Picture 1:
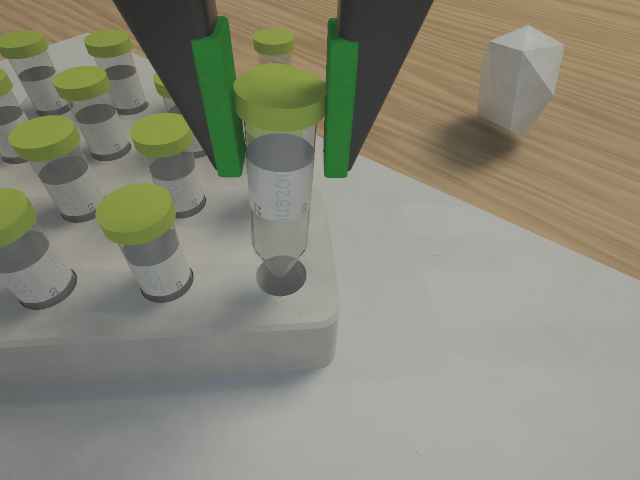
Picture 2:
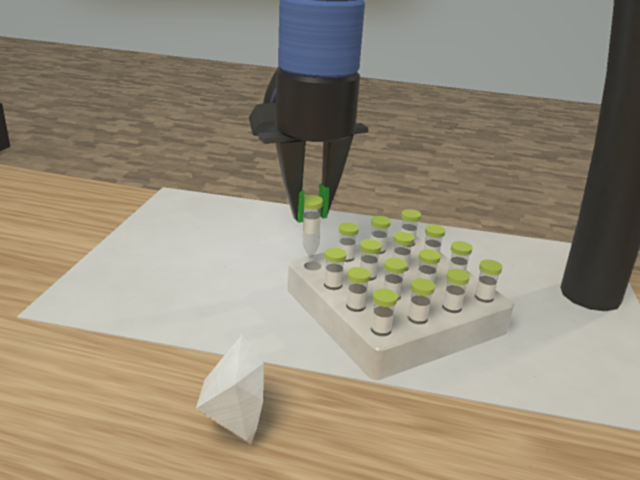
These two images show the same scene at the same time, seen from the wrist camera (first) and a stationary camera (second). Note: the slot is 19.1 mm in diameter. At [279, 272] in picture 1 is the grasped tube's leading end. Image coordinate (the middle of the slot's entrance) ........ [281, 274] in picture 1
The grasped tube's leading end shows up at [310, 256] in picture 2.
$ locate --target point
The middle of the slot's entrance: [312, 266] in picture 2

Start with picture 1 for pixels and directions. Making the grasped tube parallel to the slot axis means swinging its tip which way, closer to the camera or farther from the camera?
Farther
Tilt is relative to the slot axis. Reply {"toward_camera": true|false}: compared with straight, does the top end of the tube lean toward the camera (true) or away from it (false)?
{"toward_camera": false}
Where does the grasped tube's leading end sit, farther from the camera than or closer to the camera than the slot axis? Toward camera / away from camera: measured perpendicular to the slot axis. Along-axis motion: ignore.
Closer
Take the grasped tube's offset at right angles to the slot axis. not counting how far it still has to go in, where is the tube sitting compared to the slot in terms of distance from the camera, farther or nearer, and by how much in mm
nearer, 5.4 mm
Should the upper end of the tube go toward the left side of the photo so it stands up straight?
Yes
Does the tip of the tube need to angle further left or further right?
Further right
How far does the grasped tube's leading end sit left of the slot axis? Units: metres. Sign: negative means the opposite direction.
0.0005
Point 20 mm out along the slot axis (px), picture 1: [278, 239]
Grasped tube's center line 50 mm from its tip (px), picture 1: [280, 152]
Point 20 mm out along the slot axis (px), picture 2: [313, 249]
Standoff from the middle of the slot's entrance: 0.0085 m
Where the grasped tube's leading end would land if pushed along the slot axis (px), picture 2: [310, 263]
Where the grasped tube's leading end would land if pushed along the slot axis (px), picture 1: [281, 286]
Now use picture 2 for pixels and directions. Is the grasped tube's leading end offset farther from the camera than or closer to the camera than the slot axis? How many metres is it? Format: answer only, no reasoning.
Farther, 0.0047 m
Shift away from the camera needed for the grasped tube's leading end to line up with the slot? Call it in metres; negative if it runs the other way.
-0.0047
